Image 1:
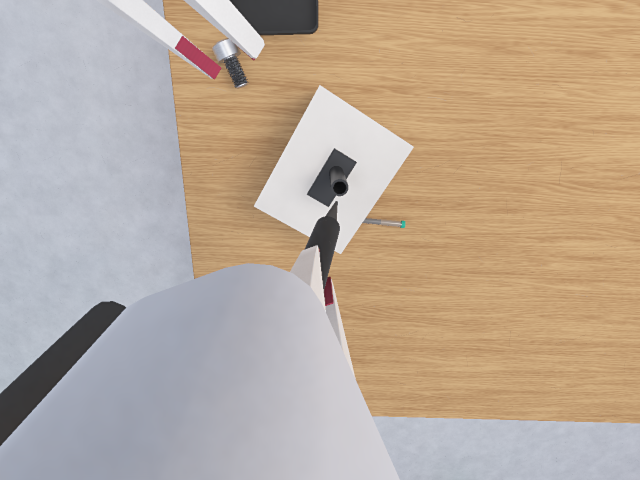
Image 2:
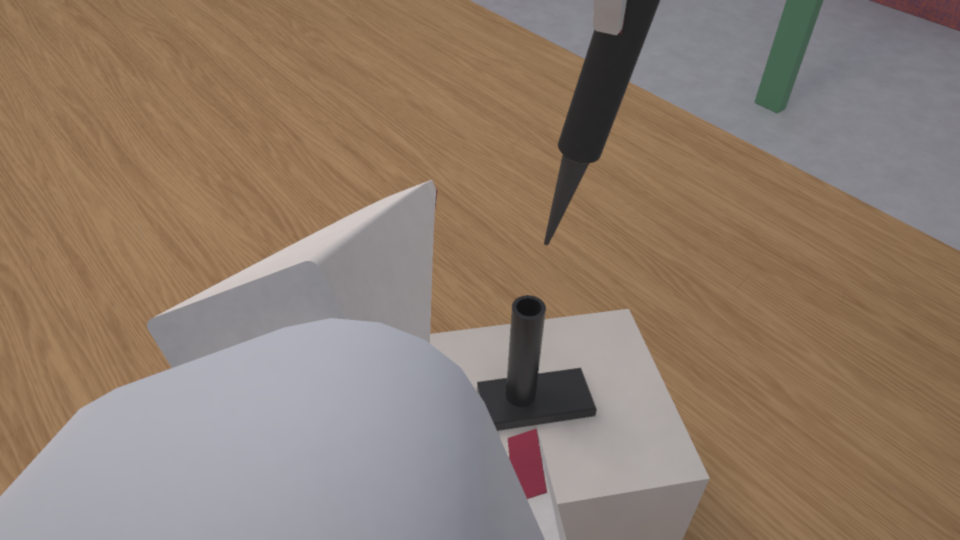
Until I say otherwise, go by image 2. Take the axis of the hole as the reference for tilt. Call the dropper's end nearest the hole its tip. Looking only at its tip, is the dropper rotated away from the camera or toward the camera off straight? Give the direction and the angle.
Away from the camera, 3°
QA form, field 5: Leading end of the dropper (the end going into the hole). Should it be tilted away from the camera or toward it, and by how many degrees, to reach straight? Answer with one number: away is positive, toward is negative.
-3°
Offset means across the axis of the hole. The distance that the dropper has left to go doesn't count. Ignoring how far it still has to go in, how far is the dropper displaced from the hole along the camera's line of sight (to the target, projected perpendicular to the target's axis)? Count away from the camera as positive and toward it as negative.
-1.9 mm
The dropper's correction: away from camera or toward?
Away from the camera.
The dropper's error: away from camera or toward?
Toward the camera.
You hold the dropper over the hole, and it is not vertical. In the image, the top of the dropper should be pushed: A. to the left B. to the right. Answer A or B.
A
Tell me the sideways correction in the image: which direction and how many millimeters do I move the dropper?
Left, 4.7 mm
